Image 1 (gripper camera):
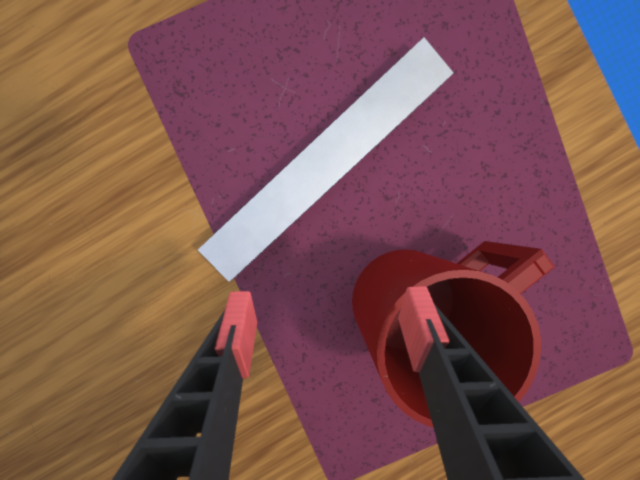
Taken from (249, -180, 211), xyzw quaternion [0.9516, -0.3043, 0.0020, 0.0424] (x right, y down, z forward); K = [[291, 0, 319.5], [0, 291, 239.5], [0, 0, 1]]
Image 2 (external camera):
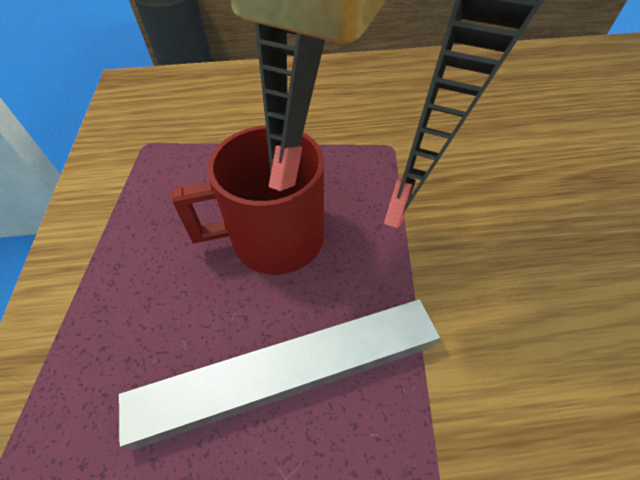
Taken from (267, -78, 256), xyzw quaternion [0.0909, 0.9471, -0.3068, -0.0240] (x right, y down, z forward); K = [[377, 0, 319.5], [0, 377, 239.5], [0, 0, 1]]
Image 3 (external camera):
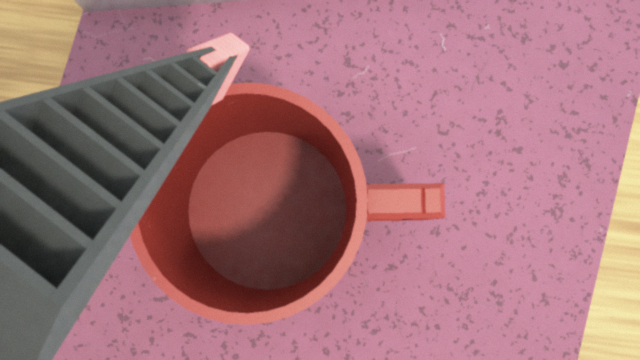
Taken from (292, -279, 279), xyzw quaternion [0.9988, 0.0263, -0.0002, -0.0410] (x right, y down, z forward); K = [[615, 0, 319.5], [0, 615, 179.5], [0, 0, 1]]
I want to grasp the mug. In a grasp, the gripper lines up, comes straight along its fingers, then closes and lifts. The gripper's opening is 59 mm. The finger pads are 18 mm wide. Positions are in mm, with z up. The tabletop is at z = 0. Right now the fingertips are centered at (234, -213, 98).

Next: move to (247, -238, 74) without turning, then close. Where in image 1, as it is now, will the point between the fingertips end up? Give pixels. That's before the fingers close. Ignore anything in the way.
(376, 315)

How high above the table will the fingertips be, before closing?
74 mm

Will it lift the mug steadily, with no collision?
Yes.
